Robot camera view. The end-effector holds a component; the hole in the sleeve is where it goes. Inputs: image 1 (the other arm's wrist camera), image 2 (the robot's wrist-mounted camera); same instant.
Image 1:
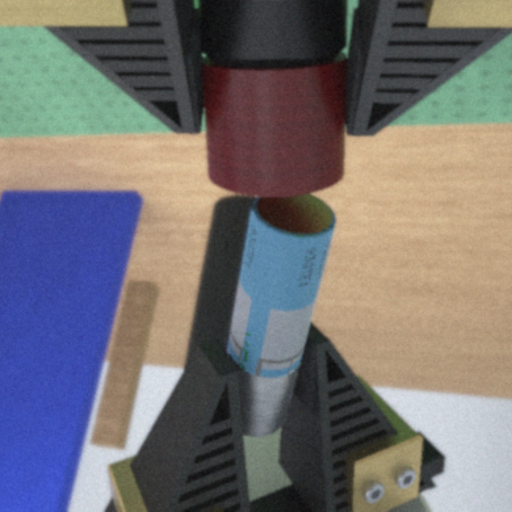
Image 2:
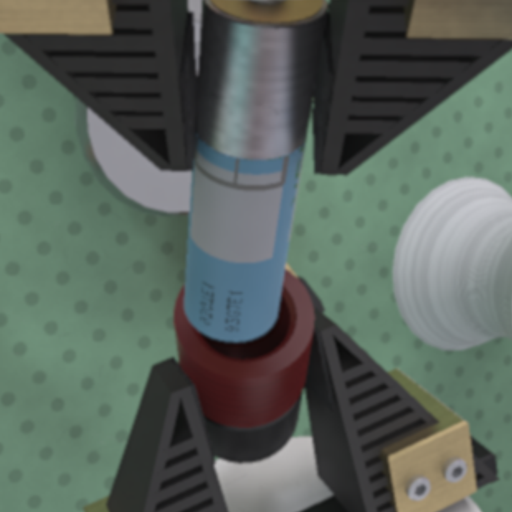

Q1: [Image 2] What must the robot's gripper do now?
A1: Swing the component's back end 5° left and 14° towards the camera, pivoting on its tip. Shift the component 2.0 mm right and 2.7 mm away from the camera. Then guide it straight in.
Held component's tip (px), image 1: (294, 210)
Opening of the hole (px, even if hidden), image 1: (275, 171)
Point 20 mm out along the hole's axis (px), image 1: (277, 277)
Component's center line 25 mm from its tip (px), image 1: (271, 319)
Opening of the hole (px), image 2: (243, 314)
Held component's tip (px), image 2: (230, 308)
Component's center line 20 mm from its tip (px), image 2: (242, 205)
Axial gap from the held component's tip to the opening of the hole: 6.5 mm
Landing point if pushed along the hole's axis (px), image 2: (230, 328)
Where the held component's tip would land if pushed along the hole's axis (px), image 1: (294, 174)

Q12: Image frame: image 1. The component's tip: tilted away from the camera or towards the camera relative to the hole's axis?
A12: Towards

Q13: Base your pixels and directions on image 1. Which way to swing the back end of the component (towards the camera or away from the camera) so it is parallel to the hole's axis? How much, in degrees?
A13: 10° towards
